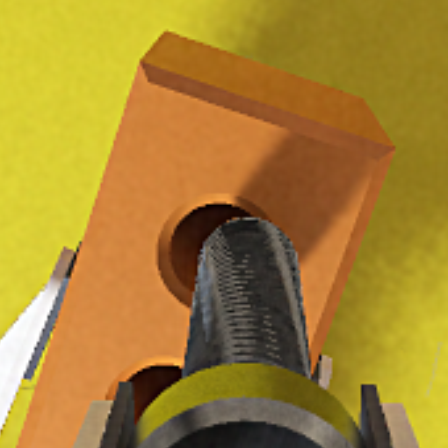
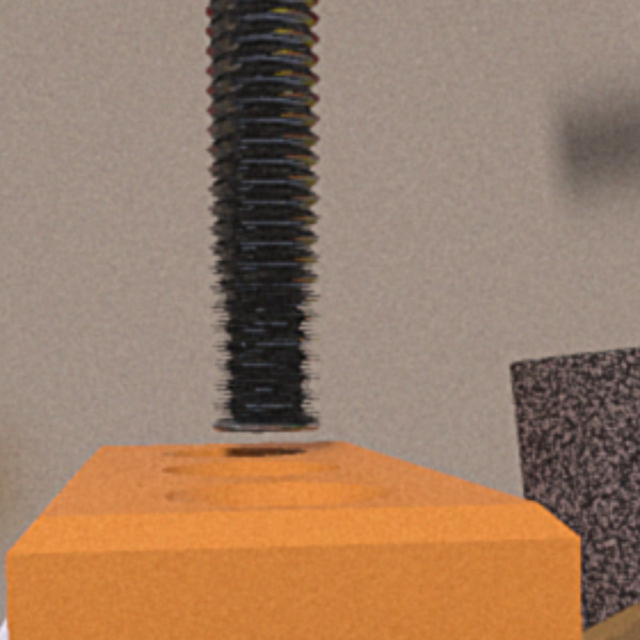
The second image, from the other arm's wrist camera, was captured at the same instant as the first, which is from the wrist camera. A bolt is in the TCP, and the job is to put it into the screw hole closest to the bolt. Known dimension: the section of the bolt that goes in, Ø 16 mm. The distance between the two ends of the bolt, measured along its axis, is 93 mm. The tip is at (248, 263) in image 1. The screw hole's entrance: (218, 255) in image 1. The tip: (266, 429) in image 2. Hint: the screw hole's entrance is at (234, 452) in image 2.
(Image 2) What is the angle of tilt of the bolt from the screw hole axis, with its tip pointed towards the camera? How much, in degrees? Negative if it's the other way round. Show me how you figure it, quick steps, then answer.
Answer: If it were straight, the bolt would be seen about 87° from end-on
It's seen about 87° from end-on
Its tail end leans 87 - 87 = 0°
=> 0
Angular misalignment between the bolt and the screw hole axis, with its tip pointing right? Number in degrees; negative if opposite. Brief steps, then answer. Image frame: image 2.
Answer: Tip at (266, 429)
50 mm back along its center line: (262, 69)
If it were straight, that would be at (260, 70)
The difference has a component of 1.7 px right
At about 7.19 px/mm, that's 1.7 / 7.19 = 0.2 mm
Its tail end leans asin(0.2 / 50) = 0° that way
=> 0
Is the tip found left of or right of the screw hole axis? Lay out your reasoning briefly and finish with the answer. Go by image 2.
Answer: Tip at (266, 429), screw hole at (234, 452)
Gap along the axis ≈ 3.1 mm
Pushed straight in, it lands at (267, 451)
Its miss has a component of 33.1 px right
Scale that way ≈ 7.14 px/mm
Offset = 33.1 / 7.14 = 4.6 mm
=> right
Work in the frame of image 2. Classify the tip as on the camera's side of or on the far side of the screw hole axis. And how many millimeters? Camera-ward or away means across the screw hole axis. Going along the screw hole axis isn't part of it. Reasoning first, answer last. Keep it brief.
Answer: Image 2: tip at (266, 429), screw hole at (234, 452)
Image 1: tip at (248, 263), screw hole at (218, 255)
Let g be the gap along the axis, d the offset away from image 2's camera, and s the offset to the right in image 2
s ≈ 4.6 mm
In image 2 it looks 3.2 mm out along the axis: 1.0 g + 0.06 d = 3.2
In image 1 it looks 0.8 mm out along the axis: 0.25 g - 0.92 d + 0.3 s = 0.8
Solving: g = 3.1 mm, d = 1.5 mm
=> far side, 1.5 mm
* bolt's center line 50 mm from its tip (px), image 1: (247, 370)
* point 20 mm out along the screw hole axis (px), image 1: (215, 288)
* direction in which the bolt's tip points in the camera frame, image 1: [0.01, -0.23, 0.97]
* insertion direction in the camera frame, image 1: [0.01, -0.22, 0.98]
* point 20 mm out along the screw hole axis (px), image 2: (231, 308)
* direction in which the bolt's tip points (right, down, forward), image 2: [0.01, 1.00, 0.04]
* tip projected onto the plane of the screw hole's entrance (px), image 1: (248, 258)
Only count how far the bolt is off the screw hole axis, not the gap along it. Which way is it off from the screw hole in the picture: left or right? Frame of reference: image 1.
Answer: Right
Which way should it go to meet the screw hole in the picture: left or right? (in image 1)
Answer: Left
